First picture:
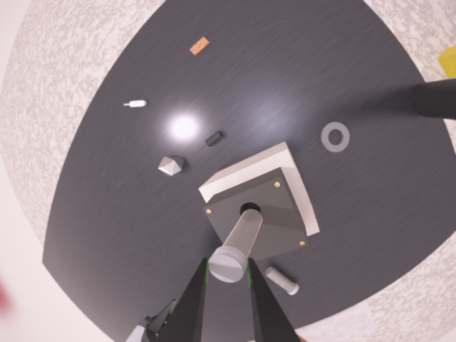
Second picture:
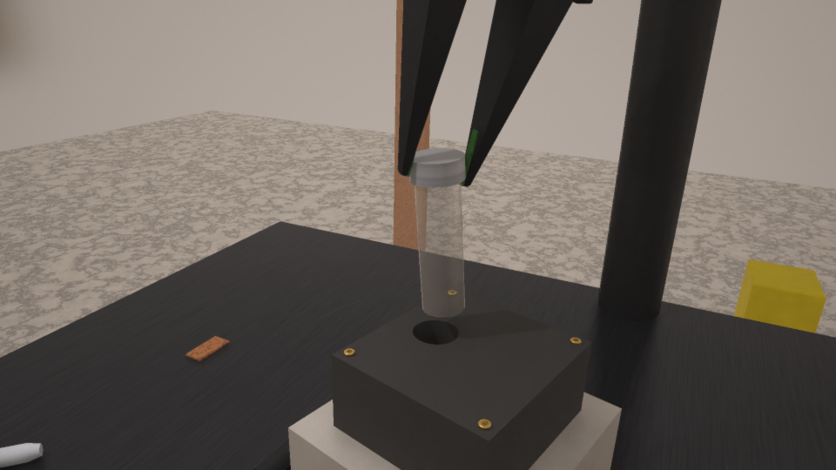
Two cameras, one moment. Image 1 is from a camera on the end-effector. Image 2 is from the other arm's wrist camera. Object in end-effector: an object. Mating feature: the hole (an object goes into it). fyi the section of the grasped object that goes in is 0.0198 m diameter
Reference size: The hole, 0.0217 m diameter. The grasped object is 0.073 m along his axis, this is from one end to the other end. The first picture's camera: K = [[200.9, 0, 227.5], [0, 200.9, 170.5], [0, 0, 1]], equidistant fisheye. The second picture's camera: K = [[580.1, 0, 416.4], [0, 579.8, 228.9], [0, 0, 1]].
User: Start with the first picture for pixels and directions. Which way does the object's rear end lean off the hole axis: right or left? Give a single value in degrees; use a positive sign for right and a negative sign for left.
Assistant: -5
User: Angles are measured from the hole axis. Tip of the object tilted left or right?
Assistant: Right
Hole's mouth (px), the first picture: (250, 212)
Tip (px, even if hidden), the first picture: (252, 218)
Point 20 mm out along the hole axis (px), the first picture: (247, 222)
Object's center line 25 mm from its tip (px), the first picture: (245, 231)
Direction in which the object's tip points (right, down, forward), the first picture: [0.34, -0.25, 0.91]
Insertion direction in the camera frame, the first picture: [0.25, -0.26, 0.93]
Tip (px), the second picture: (443, 308)
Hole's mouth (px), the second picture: (435, 331)
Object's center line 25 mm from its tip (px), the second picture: (441, 259)
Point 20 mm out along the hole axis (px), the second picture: (437, 293)
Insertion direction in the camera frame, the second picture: [-0.03, 0.93, 0.36]
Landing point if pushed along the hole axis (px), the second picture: (442, 330)
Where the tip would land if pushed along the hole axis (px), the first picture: (254, 212)
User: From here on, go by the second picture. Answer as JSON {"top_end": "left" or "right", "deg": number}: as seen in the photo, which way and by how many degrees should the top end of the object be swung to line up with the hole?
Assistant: {"top_end": "right", "deg": 5}
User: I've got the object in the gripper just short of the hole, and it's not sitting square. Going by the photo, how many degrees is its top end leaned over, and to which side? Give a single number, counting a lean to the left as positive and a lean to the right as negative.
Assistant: 5°
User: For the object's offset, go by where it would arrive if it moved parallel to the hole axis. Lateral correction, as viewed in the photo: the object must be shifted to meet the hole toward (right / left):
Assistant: Left
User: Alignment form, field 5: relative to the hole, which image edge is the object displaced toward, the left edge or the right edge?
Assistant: Right edge
